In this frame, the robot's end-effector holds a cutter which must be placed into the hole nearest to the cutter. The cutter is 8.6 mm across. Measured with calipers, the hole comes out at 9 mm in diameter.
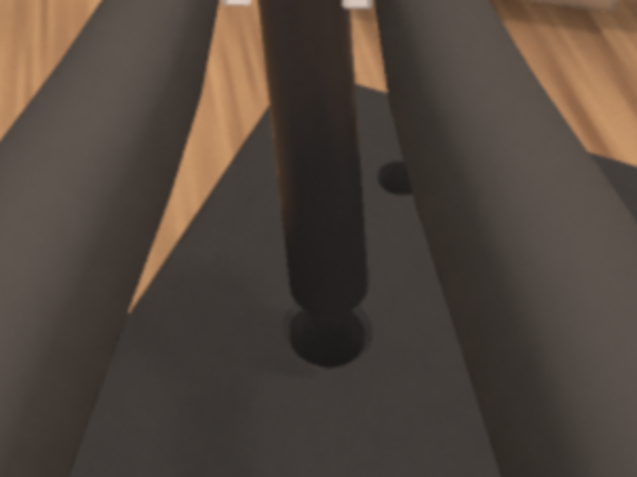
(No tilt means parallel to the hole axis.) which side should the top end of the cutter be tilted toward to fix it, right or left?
right

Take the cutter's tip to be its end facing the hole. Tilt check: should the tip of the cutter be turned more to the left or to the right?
left

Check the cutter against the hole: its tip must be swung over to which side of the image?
Left

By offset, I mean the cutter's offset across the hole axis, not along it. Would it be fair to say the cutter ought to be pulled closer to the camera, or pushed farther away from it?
pushed
